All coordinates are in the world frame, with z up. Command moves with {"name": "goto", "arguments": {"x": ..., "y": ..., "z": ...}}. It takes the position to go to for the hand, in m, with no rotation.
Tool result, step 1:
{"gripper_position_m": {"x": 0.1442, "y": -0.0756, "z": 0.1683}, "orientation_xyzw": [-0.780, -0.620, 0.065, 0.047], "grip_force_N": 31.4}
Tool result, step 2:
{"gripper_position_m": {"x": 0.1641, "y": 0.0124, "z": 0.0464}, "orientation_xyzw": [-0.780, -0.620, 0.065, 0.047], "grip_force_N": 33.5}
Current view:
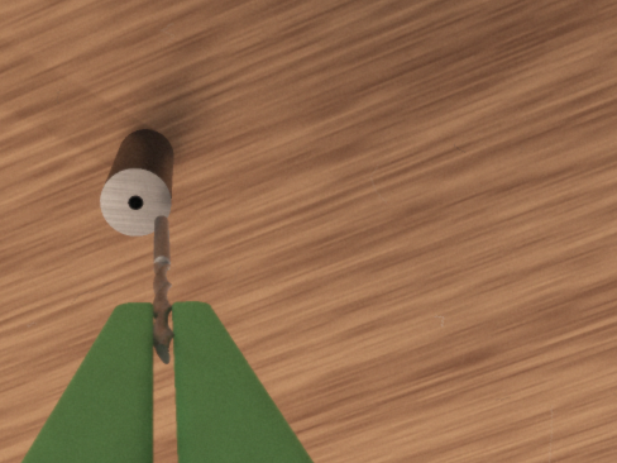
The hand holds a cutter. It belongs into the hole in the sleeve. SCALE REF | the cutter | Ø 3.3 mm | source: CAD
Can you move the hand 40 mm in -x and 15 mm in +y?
{"name": "goto", "arguments": {"x": 0.1241, "y": 0.0274, "z": 0.0464}}
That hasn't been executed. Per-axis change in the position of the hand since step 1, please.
{"x": 0.0199, "y": 0.0880, "z": -0.1219}
